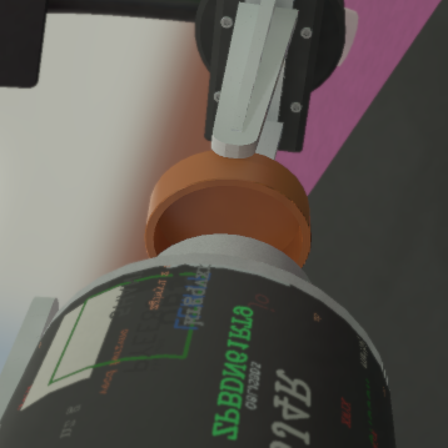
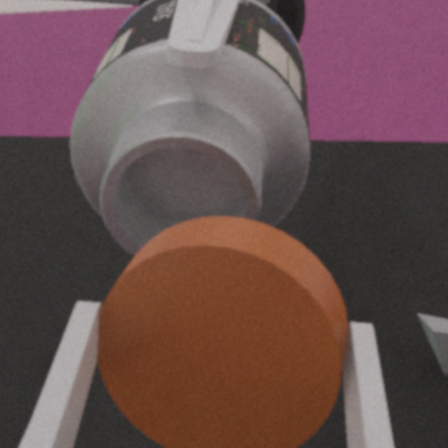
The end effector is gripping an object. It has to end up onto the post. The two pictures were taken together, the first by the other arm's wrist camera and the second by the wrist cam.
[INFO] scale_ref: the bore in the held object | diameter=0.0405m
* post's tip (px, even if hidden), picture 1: (227, 311)
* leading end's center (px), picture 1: (228, 242)
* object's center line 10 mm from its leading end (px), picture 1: (229, 217)
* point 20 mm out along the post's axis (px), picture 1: (237, 256)
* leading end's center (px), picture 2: (231, 322)
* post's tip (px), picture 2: (180, 205)
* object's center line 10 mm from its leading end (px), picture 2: (219, 352)
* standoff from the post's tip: 47.5 mm
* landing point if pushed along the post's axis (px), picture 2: (242, 197)
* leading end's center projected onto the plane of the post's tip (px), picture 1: (203, 364)
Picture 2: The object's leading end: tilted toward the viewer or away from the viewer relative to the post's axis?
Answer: away
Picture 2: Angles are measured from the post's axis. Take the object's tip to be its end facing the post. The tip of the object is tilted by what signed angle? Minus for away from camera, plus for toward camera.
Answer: -5°
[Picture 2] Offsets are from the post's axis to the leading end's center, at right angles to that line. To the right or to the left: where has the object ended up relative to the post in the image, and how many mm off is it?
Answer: To the right, 14.7 mm
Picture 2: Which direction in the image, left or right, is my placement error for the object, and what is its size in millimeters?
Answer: Right, 14.7 mm
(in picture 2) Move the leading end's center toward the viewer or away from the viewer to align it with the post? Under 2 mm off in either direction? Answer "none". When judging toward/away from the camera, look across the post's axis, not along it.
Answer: away
